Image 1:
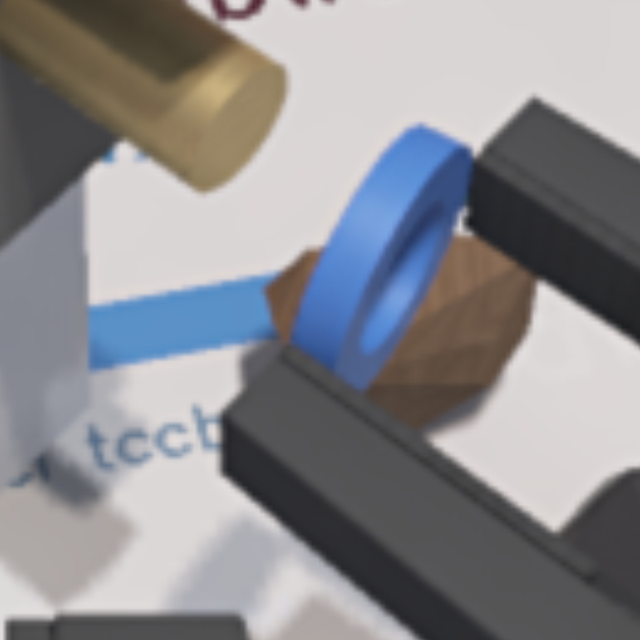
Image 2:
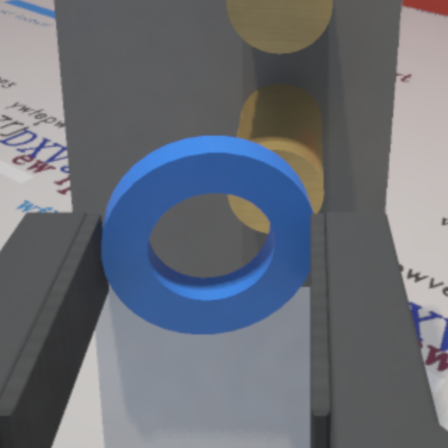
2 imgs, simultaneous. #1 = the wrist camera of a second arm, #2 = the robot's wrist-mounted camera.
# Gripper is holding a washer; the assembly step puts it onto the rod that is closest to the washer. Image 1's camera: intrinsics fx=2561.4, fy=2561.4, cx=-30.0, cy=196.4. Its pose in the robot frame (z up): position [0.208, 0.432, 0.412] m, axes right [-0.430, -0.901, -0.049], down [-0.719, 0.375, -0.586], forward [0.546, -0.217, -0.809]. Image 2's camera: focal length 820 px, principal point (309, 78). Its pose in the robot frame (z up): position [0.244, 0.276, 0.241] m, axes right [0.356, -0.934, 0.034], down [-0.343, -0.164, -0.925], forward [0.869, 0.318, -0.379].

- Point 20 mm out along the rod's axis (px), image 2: (271, 251)
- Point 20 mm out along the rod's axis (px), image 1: (368, 217)
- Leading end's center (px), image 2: (209, 227)
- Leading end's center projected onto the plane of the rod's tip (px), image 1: (189, 137)
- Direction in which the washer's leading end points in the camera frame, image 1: [-0.83, -0.43, 0.35]
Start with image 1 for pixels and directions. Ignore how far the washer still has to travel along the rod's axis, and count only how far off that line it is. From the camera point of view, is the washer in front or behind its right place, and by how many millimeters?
In front, 12.1 mm
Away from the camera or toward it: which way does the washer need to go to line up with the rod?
away
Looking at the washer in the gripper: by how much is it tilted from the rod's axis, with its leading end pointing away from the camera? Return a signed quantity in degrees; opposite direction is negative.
-5
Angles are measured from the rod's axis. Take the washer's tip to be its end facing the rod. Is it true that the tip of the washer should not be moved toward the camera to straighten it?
Yes
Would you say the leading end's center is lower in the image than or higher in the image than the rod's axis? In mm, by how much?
4.3 mm lower
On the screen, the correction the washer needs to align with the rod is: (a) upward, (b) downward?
(a) upward
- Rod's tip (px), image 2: (275, 192)
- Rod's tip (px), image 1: (240, 129)
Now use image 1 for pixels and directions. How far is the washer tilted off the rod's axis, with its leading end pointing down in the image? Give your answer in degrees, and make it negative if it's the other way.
+8
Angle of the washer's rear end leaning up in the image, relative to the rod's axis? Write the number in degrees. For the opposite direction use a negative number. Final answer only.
+8
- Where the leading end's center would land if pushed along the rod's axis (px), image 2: (224, 154)
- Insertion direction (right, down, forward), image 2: [0.00, -0.38, 0.93]
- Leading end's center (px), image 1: (357, 254)
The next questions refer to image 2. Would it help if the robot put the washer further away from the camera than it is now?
Yes
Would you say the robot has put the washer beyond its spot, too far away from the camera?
No
